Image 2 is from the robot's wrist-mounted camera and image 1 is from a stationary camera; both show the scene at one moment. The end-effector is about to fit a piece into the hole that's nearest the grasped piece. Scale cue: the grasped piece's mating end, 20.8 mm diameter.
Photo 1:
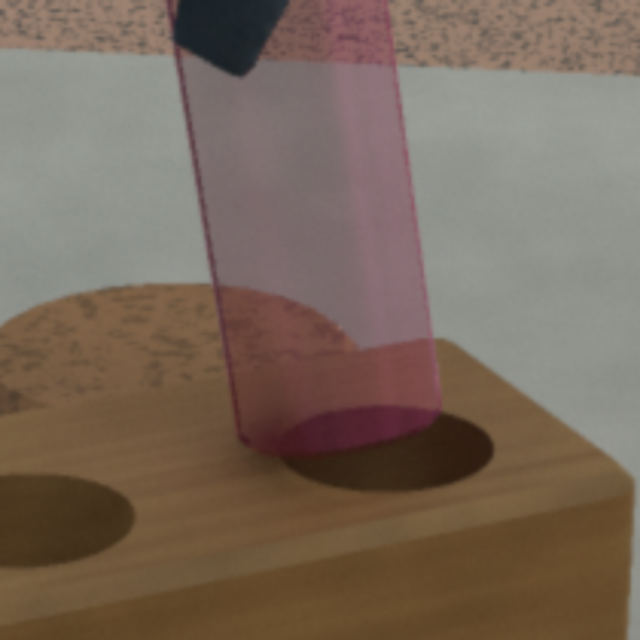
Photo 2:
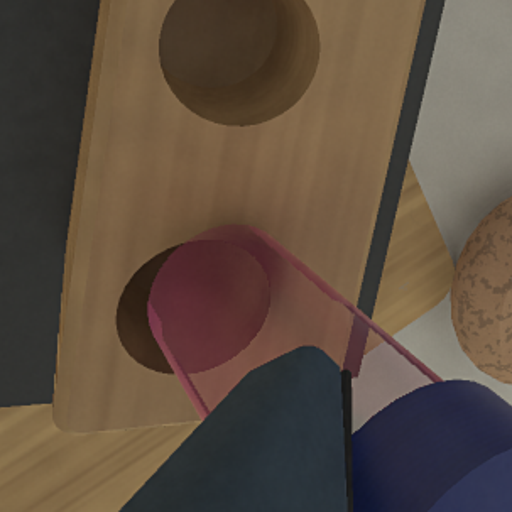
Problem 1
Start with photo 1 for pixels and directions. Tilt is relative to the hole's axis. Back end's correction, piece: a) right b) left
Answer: a
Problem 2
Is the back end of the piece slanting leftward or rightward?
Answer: It slants leftward.
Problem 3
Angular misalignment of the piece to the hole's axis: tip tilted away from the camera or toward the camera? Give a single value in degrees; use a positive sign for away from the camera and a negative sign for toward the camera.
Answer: -7
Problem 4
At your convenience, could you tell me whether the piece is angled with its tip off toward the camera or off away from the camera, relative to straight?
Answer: Toward
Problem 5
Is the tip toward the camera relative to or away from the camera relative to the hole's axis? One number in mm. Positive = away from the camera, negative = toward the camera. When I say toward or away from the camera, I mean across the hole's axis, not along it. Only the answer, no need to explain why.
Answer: 0.6
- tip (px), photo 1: (340, 428)
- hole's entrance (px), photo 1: (386, 447)
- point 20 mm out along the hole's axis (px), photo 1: (387, 256)
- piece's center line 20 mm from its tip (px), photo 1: (311, 231)
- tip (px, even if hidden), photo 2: (220, 290)
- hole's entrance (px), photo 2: (197, 308)
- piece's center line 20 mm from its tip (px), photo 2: (279, 359)
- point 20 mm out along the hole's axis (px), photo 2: (221, 396)
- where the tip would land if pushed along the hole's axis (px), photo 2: (218, 284)
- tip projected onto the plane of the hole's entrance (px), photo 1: (340, 445)
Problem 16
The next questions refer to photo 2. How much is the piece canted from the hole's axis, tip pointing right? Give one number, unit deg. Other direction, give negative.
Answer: -10
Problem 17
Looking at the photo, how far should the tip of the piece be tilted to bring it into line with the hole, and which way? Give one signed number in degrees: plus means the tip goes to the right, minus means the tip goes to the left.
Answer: 10°
